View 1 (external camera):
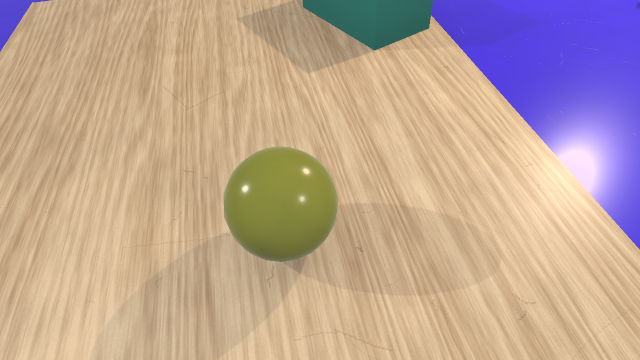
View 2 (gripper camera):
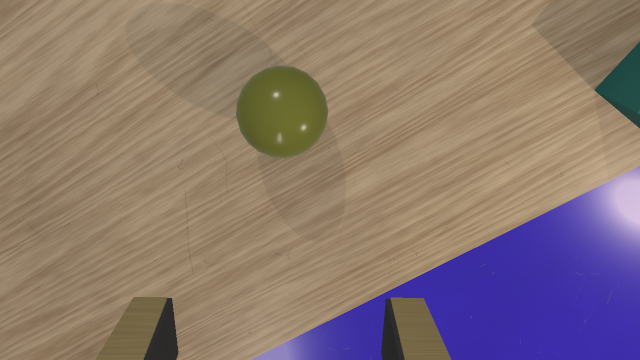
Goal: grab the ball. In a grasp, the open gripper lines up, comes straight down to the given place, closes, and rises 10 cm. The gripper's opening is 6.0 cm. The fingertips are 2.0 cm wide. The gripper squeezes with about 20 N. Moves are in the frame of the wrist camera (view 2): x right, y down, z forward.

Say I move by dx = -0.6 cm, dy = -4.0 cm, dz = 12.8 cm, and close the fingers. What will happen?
The fingers miss it, and close on air.
